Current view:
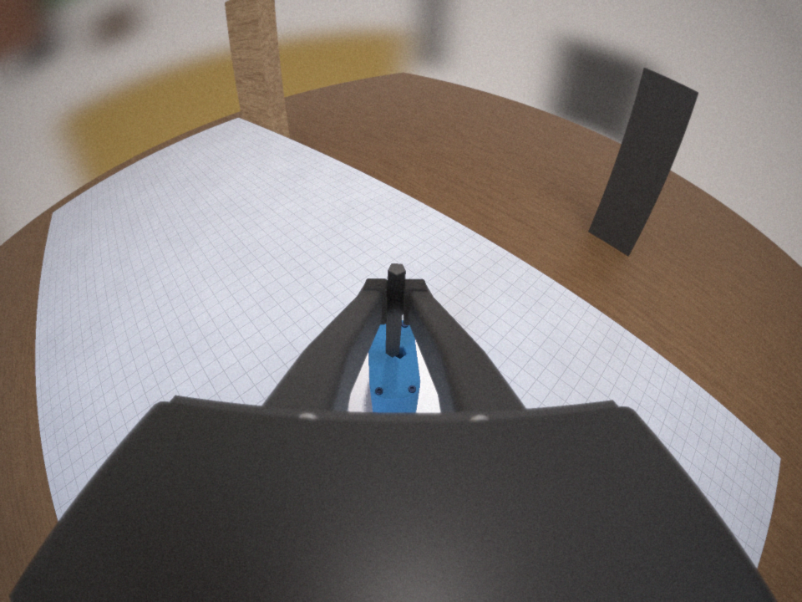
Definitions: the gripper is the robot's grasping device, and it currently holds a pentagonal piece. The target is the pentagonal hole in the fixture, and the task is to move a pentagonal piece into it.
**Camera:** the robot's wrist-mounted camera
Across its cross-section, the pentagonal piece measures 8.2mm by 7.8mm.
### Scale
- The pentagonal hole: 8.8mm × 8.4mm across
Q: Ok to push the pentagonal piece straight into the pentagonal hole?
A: No. Twist the pentagonal piece 5° anticlockwise, as seen from its top. Move the pentagonal piece 4.2 mm to the right and 3.3 mm away from the viewer. Then guide it straight in.
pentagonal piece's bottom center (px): (392,351)
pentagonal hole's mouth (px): (399,352)
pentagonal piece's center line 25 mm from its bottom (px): (393,326)
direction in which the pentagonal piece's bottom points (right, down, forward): [-0.05, 0.67, 0.74]
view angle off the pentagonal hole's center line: 33°
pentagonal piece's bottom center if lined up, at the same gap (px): (399,347)
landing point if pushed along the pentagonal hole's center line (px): (392,356)
